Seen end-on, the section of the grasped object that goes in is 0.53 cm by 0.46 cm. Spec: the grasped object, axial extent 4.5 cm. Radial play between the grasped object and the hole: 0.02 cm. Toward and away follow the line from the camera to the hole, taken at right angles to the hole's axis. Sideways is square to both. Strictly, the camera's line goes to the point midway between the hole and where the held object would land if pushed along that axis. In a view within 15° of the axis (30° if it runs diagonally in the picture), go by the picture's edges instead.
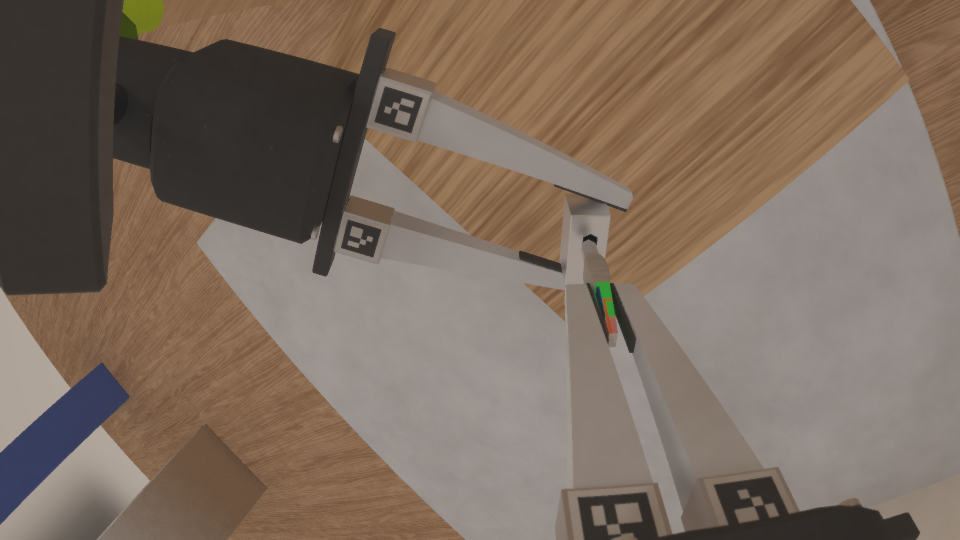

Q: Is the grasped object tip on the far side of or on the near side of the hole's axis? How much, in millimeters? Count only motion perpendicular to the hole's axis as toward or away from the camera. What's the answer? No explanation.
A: 1.6 mm to the near side
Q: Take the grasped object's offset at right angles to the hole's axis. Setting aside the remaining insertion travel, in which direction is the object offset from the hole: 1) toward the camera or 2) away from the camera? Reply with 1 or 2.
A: 1
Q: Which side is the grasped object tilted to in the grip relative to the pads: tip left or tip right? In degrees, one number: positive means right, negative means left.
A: 1
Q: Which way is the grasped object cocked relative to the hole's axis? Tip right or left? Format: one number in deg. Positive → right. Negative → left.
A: 1
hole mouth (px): (590, 241)
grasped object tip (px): (588, 246)
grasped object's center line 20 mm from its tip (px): (597, 282)
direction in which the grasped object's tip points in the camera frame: [0.02, -0.57, 0.82]
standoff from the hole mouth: 4.9 mm
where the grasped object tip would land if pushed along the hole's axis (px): (585, 238)
